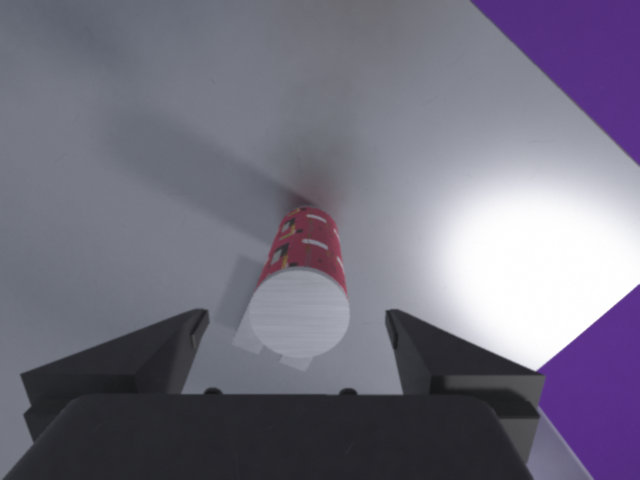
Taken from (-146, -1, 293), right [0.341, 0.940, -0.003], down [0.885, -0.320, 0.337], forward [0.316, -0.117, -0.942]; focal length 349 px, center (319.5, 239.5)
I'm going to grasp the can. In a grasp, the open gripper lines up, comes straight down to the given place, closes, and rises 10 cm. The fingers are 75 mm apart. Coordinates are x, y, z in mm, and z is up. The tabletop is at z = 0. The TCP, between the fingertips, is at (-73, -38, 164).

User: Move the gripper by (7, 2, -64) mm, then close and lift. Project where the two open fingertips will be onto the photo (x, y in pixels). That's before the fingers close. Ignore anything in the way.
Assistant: (249, 266) and (373, 267)

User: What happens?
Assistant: It's held firmly, and lifts cleanly.

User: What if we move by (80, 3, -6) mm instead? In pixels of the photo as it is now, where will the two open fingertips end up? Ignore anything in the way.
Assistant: (287, 435) and (433, 435)

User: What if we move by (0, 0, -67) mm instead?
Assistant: (242, 256) and (366, 256)

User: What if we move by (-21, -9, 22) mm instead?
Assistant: (141, 309) and (355, 310)

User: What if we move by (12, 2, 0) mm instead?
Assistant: (224, 337) and (396, 337)

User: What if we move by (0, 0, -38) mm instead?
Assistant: (231, 276) and (372, 277)

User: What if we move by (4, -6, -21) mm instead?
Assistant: (215, 301) and (368, 302)

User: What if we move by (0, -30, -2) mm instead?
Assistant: (149, 332) and (318, 333)

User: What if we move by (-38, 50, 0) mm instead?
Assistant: (284, 192) and (484, 193)
